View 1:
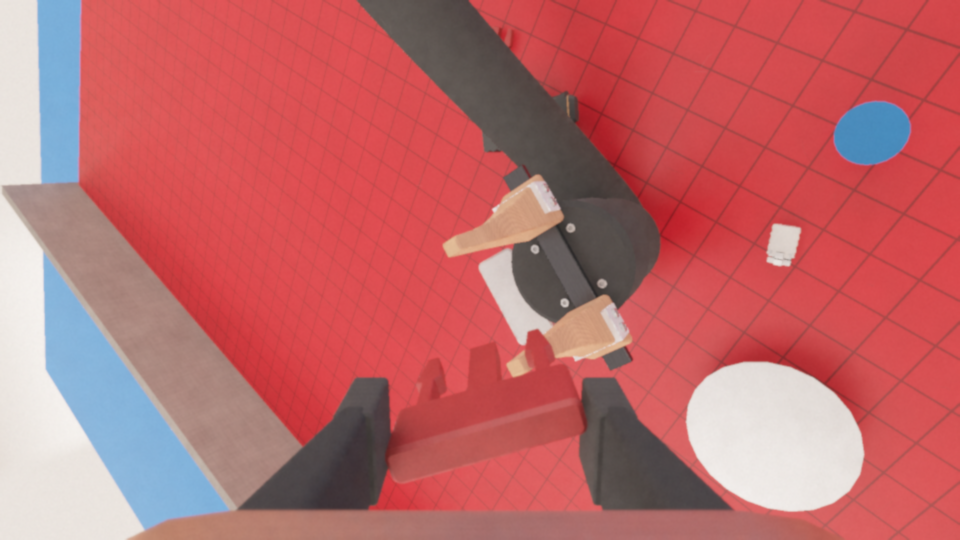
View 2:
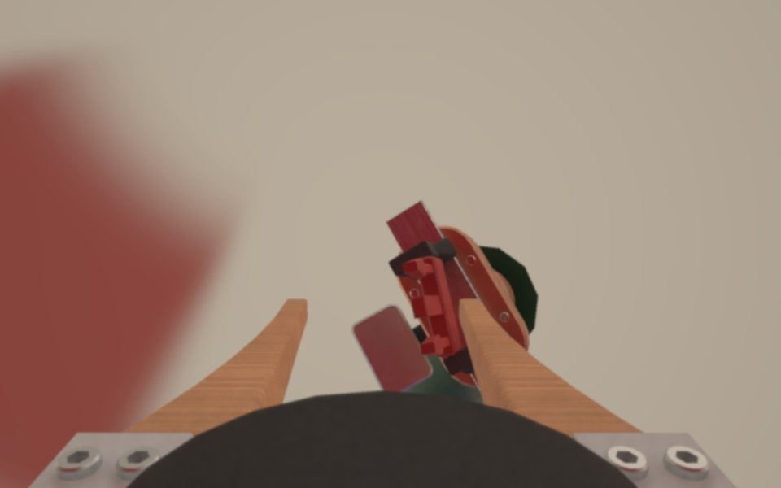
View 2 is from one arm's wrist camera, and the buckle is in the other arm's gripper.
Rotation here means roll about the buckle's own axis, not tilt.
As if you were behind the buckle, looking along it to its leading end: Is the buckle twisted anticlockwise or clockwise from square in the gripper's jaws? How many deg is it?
17 degrees anticlockwise
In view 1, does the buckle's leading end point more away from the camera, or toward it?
away
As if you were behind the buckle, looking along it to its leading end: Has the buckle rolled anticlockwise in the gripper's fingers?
yes
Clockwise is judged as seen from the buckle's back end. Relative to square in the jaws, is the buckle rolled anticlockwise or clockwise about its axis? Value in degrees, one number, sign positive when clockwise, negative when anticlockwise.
-17
